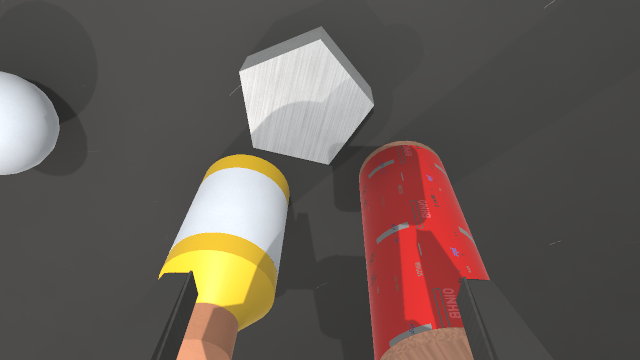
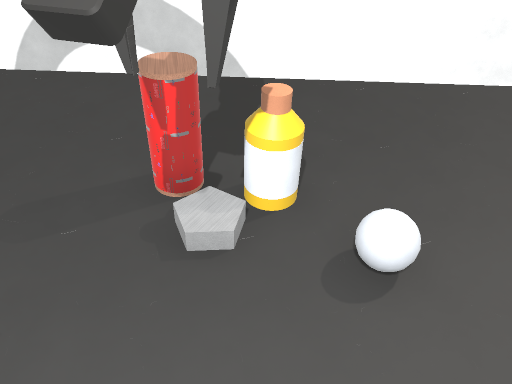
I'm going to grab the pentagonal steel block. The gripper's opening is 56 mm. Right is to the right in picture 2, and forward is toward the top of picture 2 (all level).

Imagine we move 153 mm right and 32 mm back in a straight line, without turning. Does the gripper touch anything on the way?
No
